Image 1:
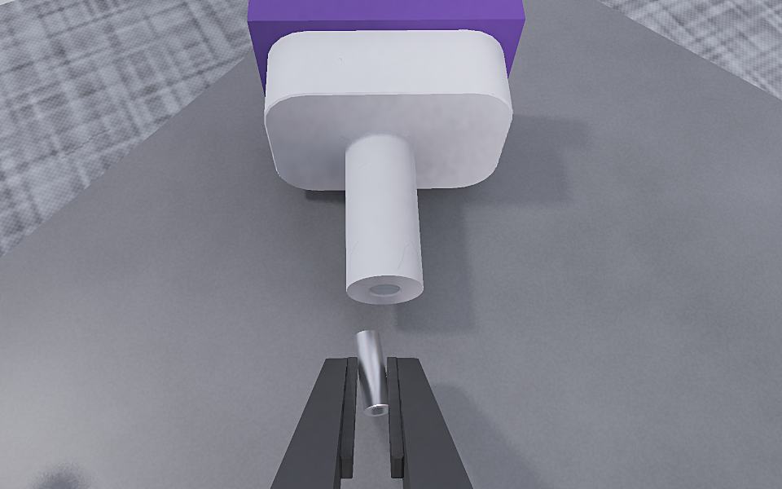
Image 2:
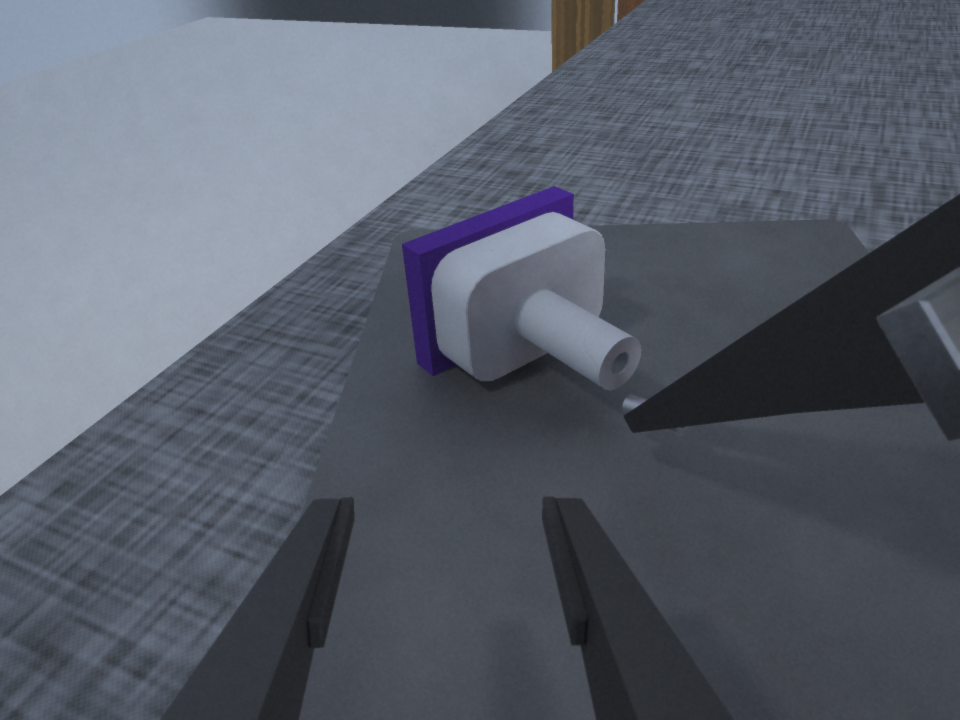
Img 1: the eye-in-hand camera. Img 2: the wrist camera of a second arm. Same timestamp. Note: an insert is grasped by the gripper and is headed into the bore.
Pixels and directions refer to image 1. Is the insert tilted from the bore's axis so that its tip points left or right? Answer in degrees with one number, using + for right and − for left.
-6.7
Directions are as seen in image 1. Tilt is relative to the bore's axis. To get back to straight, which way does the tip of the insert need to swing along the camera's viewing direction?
Toward the camera
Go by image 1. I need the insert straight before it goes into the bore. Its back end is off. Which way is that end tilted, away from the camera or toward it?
Toward the camera.
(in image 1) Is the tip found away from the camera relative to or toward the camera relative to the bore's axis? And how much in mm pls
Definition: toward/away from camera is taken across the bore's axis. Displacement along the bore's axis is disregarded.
8 mm away
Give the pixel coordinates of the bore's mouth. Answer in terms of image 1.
(385, 290)
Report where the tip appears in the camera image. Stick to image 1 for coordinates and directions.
(366, 336)
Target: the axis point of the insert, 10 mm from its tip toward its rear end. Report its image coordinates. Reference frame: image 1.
(372, 376)
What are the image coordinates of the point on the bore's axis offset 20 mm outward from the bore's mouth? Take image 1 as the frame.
(388, 378)
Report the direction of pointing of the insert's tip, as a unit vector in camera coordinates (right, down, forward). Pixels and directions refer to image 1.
[-0.16, -0.79, 0.59]
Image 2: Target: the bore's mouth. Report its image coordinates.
(620, 363)
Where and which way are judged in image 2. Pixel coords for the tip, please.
(628, 404)
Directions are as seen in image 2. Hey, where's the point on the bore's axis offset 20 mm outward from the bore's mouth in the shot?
(673, 395)
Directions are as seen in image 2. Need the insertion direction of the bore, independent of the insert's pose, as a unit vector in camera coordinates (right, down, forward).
[-0.60, -0.43, 0.67]
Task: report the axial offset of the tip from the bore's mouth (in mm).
8
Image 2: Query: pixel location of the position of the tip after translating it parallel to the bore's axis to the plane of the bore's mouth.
(608, 391)
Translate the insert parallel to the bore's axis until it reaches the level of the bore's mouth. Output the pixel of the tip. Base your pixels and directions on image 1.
(365, 303)
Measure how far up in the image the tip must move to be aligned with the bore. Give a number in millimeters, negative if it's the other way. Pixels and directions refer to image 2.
9
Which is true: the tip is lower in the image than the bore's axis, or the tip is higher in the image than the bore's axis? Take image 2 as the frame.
lower
